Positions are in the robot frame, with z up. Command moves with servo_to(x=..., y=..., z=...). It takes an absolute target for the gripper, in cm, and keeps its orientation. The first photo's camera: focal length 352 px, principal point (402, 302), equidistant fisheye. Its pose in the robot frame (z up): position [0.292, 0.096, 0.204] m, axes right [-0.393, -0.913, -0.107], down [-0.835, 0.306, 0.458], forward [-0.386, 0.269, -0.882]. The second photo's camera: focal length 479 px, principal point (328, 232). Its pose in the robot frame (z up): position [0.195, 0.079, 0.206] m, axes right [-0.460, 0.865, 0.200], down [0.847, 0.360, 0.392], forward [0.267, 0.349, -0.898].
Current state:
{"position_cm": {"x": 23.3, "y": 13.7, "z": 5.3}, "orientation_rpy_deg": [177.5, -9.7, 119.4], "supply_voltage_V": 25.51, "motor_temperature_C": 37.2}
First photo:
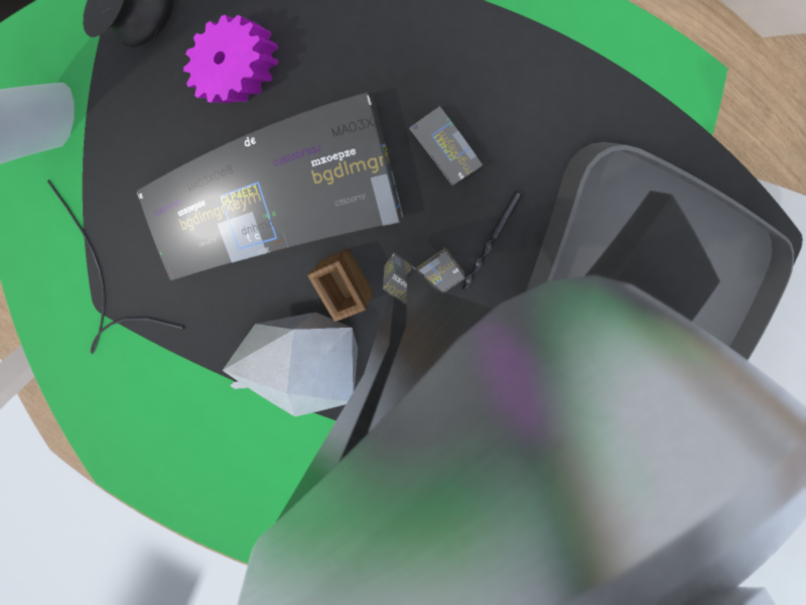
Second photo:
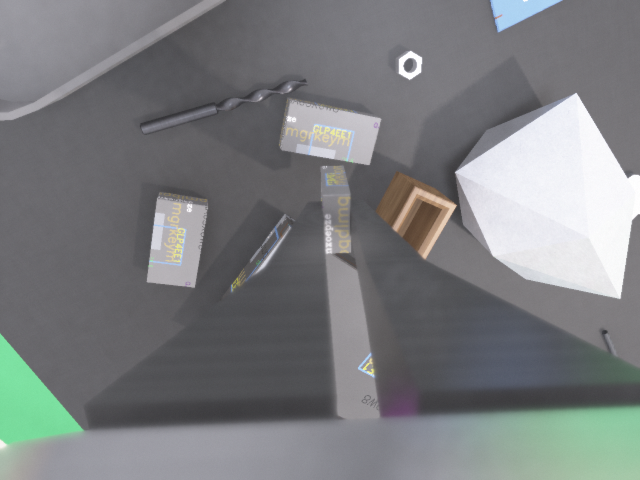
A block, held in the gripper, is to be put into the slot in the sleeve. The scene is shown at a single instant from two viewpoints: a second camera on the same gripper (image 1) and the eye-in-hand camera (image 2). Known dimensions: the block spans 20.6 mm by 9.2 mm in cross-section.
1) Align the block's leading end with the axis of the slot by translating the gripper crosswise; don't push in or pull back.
servo_to(x=23.4, y=18.1, z=5.3)
